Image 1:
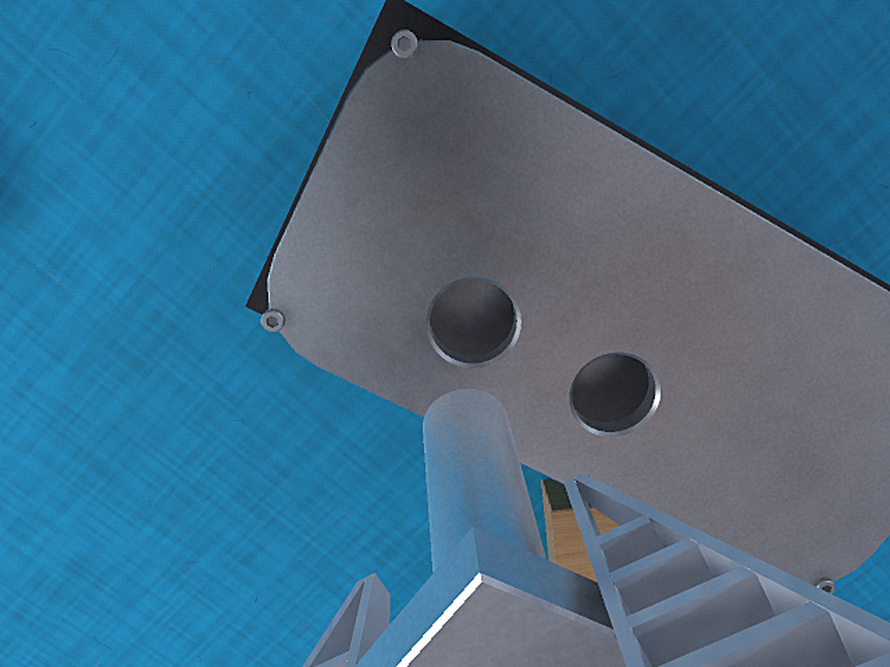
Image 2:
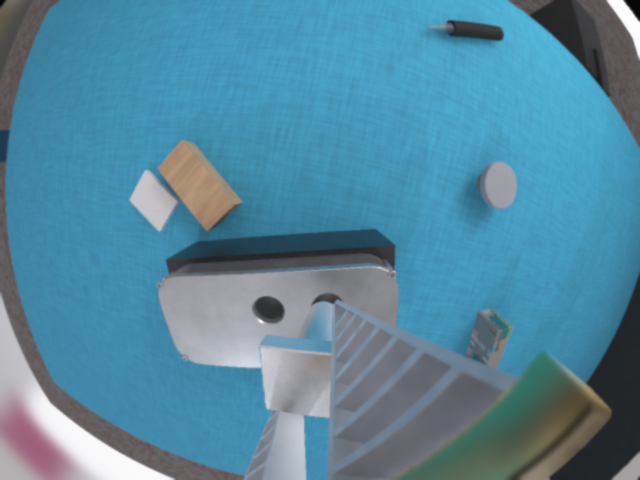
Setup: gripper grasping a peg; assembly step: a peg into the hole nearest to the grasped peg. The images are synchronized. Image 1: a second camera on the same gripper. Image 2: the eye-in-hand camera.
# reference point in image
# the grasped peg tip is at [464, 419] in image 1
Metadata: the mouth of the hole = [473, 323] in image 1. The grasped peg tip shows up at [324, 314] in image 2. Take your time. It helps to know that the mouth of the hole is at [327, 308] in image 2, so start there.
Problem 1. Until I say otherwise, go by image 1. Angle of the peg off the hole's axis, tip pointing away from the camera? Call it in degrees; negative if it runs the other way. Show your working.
If it were straight, the peg would be seen about 25° from end-on
It's seen about 35° from end-on
Its rear end leans 35 - 25 = 10° away from the camera, so its tip points towards the camera
So: -10
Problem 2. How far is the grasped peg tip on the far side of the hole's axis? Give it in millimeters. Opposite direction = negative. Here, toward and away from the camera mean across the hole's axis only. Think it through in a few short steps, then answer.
Image 1: tip at [464, 419], hole at [473, 323]
Image 2: tip at [324, 314], hole at [327, 308]
Let g be the gap along the axis, d the offset away from image 1's camera, and s the offset to the right in image 1
s ≈ -4.5 mm
In image 1 it looks 16.4 mm out along the axis: 0.3 g + 0.95 d + 0.05 s = 16.4
In image 2 it looks 3.0 mm out along the axis: 0.49 g - 0.71 d + 0.5 s = 3.0
Solving: g = 24.7 mm, d = 9.7 mm
So: +9.7
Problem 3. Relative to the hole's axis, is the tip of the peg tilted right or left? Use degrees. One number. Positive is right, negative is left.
-2
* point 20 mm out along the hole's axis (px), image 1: [480, 355]
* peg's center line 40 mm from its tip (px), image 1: [495, 601]
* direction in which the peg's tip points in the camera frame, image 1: [-0.07, -0.45, 0.89]
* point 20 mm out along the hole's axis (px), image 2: [329, 327]
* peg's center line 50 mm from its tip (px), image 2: [306, 382]
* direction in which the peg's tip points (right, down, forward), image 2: [0.14, -0.16, 0.98]
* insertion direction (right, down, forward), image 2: [0.01, -0.27, 0.96]
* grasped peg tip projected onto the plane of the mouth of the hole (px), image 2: [323, 292]
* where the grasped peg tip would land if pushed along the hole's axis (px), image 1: [459, 369]
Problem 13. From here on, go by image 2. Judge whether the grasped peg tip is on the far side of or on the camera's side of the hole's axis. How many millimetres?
camera's side, 10.6 mm
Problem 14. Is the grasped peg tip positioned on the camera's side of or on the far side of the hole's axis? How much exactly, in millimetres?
camera's side, 10.6 mm
